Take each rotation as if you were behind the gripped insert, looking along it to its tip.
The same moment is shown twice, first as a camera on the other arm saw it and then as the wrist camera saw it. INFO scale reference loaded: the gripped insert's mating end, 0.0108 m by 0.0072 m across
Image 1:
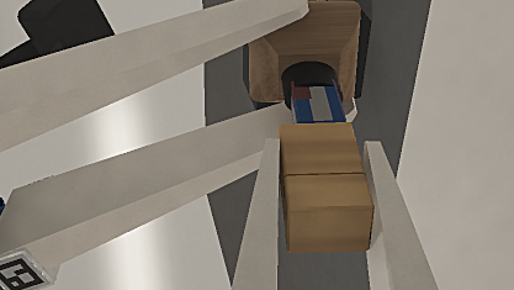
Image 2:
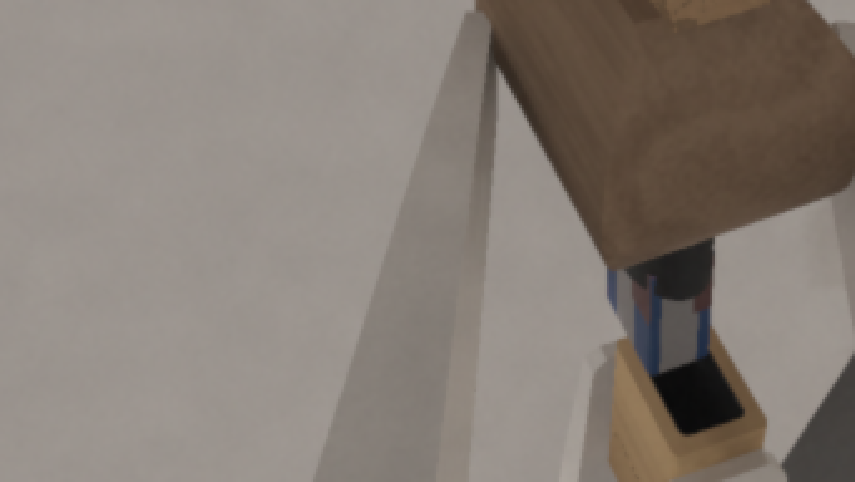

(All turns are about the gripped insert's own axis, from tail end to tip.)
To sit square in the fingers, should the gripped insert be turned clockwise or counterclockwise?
Clockwise
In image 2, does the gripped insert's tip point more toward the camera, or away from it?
Away
